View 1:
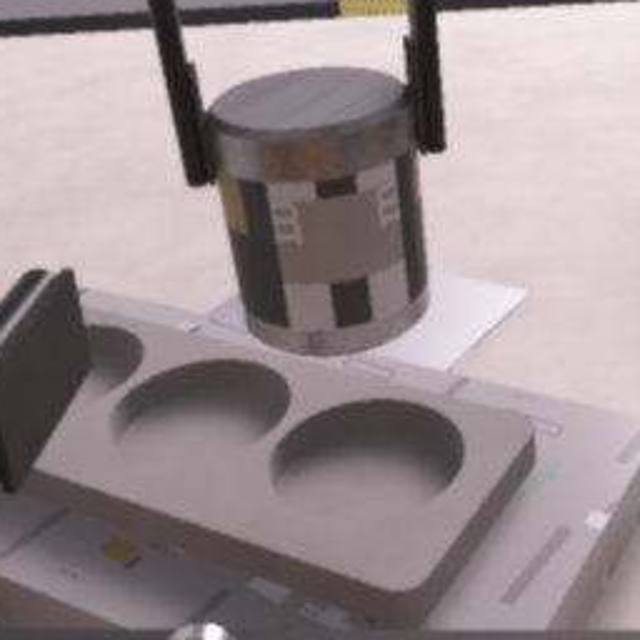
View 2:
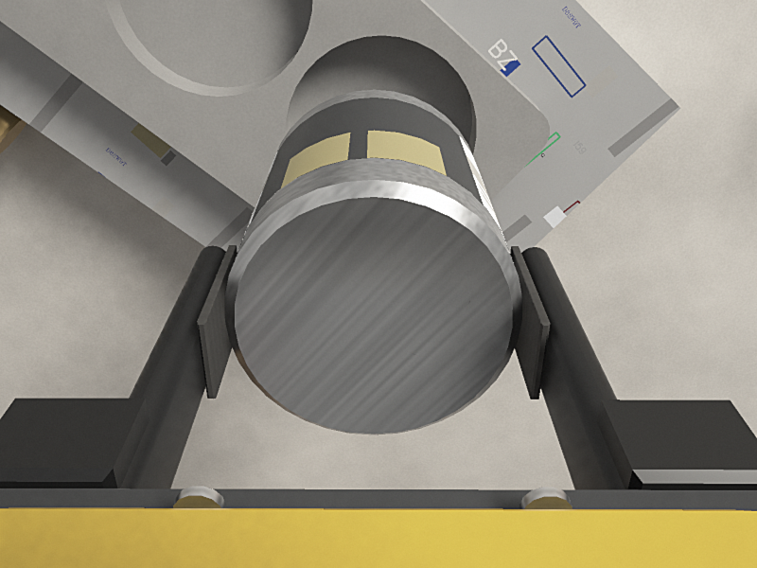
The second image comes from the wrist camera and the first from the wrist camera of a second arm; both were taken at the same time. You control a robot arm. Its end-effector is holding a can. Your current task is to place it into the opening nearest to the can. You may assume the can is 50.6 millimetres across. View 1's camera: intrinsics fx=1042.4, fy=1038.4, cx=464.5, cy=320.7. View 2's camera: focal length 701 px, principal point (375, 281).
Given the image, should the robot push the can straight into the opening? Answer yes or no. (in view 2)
Yes. It's lined up and straight, so push it straight in.
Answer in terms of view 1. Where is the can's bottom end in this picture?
(339, 310)
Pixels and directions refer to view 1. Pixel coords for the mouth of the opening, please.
(367, 455)
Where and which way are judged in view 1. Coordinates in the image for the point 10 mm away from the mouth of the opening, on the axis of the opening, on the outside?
(363, 428)
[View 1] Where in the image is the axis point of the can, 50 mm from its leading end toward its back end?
(314, 138)
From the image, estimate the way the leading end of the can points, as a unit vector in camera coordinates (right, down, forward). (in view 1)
[0.06, 0.86, 0.51]
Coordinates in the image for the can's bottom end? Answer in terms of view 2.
(374, 192)
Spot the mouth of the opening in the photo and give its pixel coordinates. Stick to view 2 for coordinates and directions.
(381, 135)
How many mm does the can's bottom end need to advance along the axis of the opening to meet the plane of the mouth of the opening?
49.7 mm
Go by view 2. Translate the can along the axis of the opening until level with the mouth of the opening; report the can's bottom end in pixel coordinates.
(374, 132)
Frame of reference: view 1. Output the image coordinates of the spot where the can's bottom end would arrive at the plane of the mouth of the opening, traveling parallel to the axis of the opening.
(359, 454)
